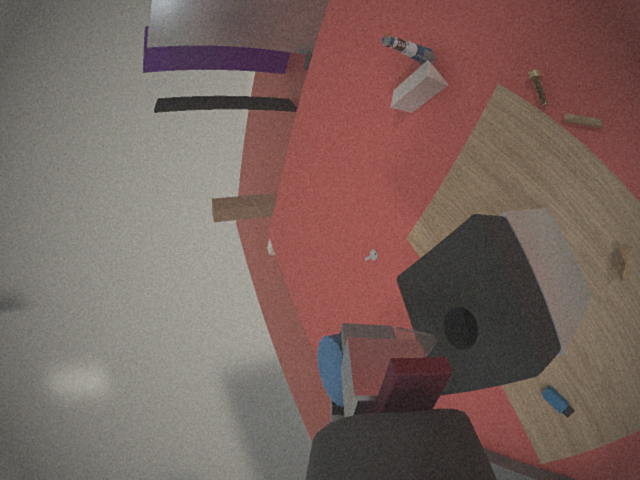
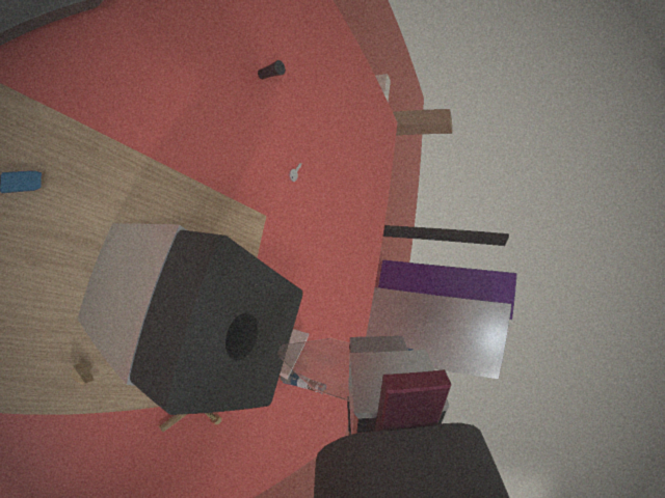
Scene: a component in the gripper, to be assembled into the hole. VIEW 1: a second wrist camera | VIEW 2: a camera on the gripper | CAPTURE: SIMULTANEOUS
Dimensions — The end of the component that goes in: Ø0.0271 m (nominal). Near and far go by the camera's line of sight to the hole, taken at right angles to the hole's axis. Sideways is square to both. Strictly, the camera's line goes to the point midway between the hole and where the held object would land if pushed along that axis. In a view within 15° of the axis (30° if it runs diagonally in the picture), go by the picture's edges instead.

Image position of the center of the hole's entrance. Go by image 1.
[460, 328]
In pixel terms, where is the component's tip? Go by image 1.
[432, 340]
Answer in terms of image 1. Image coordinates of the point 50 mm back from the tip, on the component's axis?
[358, 364]
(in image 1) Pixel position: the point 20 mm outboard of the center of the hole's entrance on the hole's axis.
[439, 336]
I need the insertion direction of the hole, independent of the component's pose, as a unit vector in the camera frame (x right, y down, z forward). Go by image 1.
[0.91, -0.04, 0.41]
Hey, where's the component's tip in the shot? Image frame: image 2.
[281, 350]
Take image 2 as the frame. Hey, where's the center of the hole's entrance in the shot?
[242, 336]
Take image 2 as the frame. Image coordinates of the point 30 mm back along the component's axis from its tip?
[334, 367]
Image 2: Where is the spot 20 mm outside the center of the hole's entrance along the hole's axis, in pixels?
[271, 347]
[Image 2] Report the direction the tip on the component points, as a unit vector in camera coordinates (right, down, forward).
[-0.91, -0.13, 0.39]
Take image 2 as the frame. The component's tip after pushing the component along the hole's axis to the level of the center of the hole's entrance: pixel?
[242, 336]
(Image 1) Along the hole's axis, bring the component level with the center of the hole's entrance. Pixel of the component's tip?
[460, 329]
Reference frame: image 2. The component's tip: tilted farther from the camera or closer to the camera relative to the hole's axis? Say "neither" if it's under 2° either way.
neither
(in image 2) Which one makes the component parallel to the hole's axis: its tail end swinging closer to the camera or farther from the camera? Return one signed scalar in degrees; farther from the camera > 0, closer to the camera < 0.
1
